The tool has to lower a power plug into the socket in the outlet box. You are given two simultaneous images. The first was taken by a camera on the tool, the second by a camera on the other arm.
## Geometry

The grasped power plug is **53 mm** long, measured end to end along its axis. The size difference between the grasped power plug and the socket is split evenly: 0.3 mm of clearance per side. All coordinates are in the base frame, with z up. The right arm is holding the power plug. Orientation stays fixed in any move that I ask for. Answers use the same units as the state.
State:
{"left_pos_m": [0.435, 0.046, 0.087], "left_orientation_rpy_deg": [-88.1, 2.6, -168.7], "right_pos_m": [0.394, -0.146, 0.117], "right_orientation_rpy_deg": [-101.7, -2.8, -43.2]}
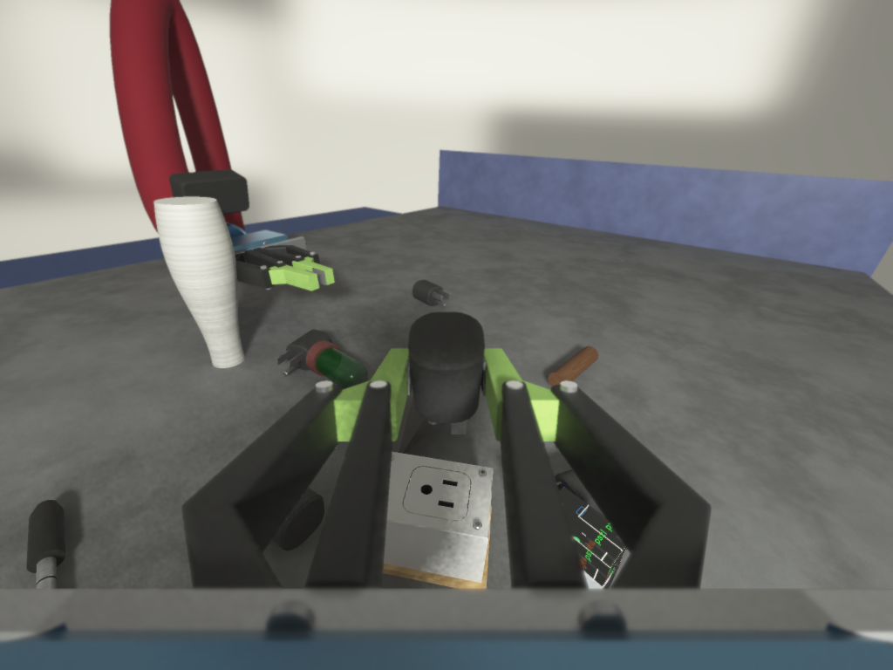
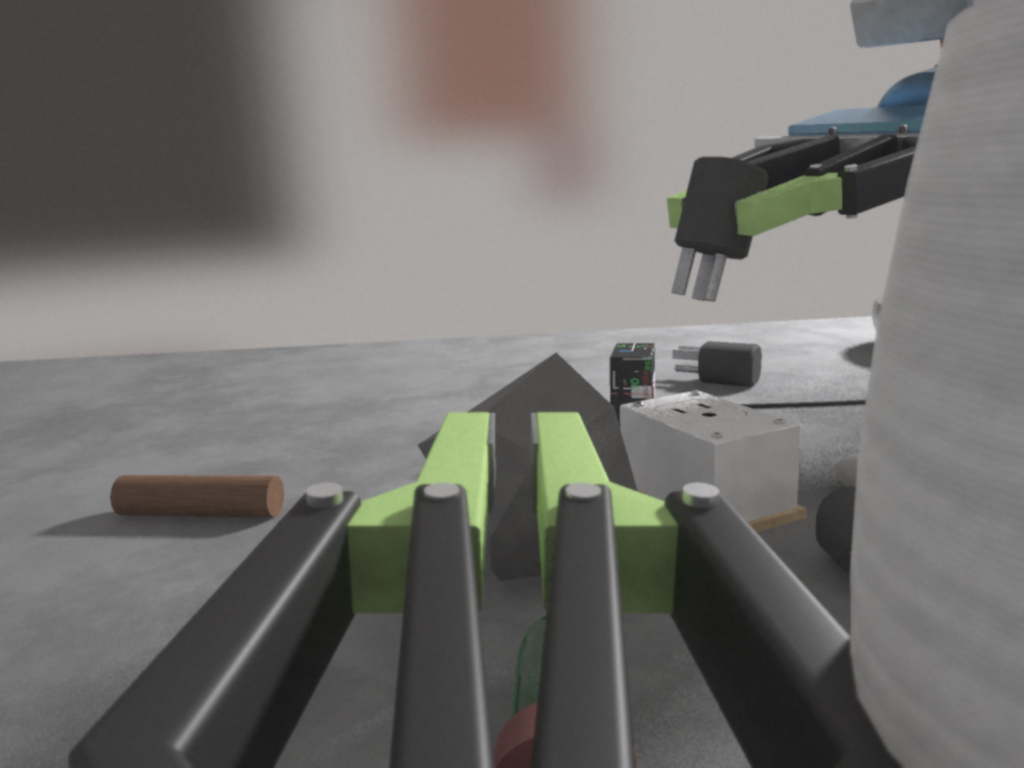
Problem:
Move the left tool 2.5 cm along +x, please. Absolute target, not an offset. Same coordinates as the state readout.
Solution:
[0.460, 0.046, 0.087]
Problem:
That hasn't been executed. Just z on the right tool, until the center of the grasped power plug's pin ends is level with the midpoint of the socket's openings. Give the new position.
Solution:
[0.394, -0.146, 0.071]
